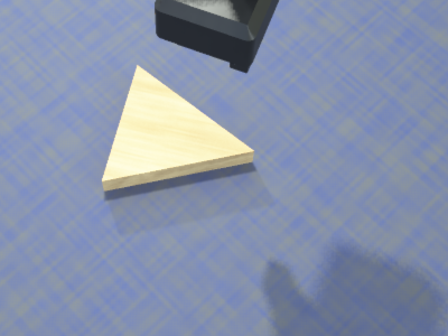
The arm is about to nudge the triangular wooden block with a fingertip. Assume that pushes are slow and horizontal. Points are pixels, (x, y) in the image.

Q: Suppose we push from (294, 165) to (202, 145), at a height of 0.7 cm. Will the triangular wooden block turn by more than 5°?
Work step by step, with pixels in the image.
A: In the image, it goes mostly left.
The center of mass is at (164, 136).
The push's line passes through the center of mass.
Pushing left, through the center of mass, slides it with almost no turn.
Answer: No
